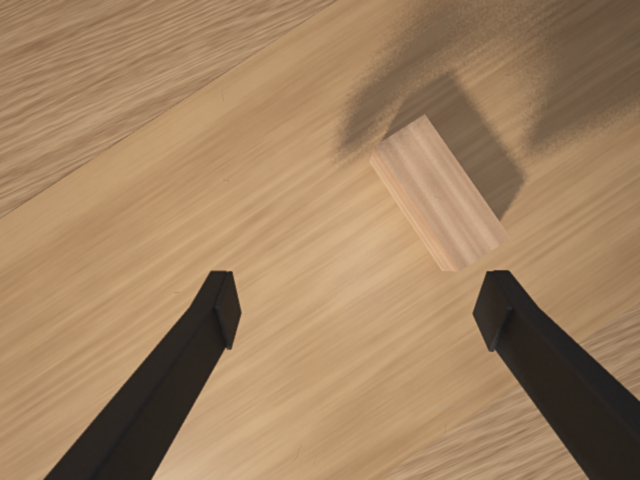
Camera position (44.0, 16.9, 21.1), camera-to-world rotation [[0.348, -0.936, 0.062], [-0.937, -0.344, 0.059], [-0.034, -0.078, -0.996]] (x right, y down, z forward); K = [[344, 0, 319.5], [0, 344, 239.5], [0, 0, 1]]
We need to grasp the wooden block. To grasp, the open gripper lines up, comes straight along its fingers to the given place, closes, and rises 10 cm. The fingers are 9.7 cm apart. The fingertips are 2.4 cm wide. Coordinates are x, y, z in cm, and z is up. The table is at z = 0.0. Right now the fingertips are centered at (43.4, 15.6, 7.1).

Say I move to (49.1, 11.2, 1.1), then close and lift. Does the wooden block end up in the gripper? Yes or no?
Yes

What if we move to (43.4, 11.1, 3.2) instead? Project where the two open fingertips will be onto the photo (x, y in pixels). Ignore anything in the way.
(339, 318) and (532, 318)

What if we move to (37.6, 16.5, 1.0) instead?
(215, 374) and (384, 376)

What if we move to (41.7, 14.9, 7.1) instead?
(238, 336) and (481, 338)

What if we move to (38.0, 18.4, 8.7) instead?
(97, 410) and (371, 414)

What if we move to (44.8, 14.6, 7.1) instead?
(272, 268) and (513, 268)

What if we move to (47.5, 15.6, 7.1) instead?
(272, 199) and (511, 197)

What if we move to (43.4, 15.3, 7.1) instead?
(243, 294) and (484, 295)
